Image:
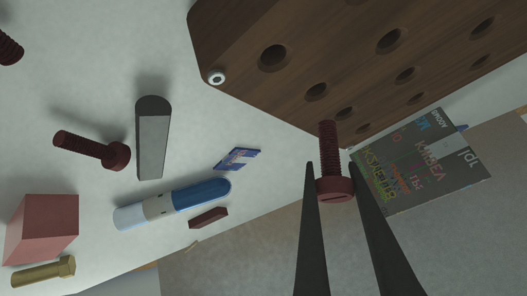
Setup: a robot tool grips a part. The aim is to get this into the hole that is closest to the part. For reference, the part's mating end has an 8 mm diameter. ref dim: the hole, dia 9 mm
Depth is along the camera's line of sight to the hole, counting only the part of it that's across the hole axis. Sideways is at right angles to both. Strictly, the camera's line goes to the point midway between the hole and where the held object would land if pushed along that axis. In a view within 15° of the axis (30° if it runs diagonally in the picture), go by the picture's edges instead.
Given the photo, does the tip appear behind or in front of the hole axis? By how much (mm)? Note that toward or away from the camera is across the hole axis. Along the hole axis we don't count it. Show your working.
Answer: Tip at (326, 123), hole at (318, 92)
Gap along the axis ≈ 10.7 mm
Pushed straight in, it lands at (317, 104)
Its miss has a component of 10.1 px away from the viewer
Scale that way ≈ 1.17 px/mm
Offset = 10.1 / 1.17 = 8.6 mm
So: Behind, 8.6 mm
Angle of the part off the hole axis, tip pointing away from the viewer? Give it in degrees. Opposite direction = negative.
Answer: 9
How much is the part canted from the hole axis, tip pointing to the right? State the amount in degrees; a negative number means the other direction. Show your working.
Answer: Tip at (326, 123)
30 mm back along its center line: (333, 191)
If it were straight, that would be at (357, 188)
The difference has a component of 23.3 px to the left
At about 2.69 px/mm, that's 23.3 / 2.69 = 8.7 mm
Its rear end leans asin(8.7 / 30) = 17° that way, so its tip points to the right
So: 17
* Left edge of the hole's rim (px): (308, 97)
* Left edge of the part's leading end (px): (317, 125)
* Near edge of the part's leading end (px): (324, 119)
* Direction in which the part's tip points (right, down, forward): [0.03, -0.89, 0.46]
